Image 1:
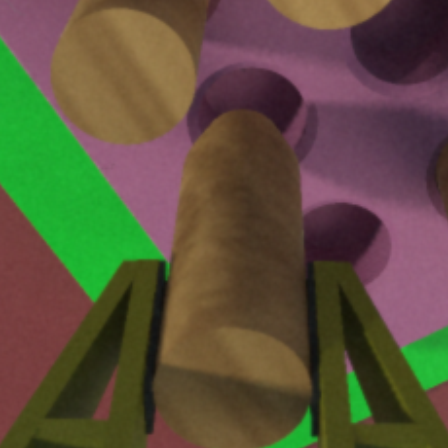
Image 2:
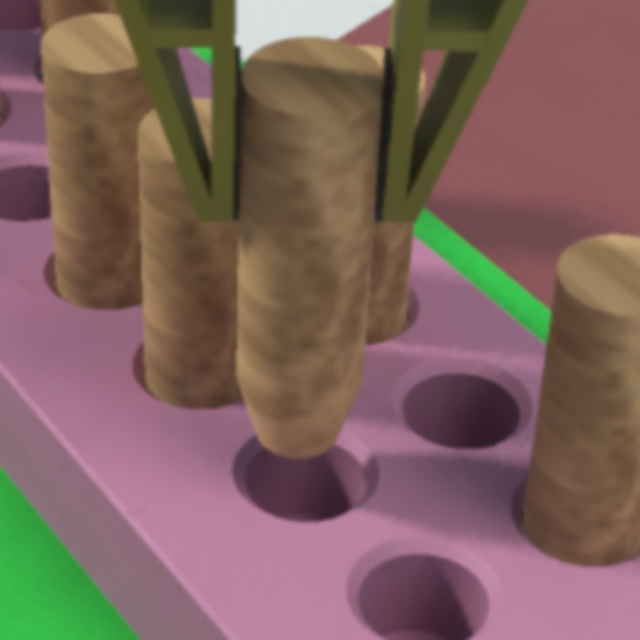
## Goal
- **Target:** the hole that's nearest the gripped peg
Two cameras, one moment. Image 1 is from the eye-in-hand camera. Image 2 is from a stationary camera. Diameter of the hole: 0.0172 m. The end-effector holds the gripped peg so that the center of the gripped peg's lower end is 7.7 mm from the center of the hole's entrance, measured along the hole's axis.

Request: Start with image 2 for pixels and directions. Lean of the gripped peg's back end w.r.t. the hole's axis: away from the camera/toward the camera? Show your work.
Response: If it were straight, the gripped peg would be seen about 49° from end-on
It's seen about 46° from end-on
Its back end leans 49 - 46 = 3° toward the camera, so its leading end points away from the camera
So: toward
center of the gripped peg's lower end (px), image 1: [242, 143]
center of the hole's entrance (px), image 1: [252, 122]
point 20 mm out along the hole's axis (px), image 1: [250, 180]
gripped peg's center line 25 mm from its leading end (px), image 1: [239, 231]
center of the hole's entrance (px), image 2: [305, 470]
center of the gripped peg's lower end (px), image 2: [297, 429]
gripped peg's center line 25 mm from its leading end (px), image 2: [303, 287]
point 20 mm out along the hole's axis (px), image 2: [310, 359]
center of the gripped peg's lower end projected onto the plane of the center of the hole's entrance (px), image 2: [296, 470]
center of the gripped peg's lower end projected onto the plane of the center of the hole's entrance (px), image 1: [243, 122]
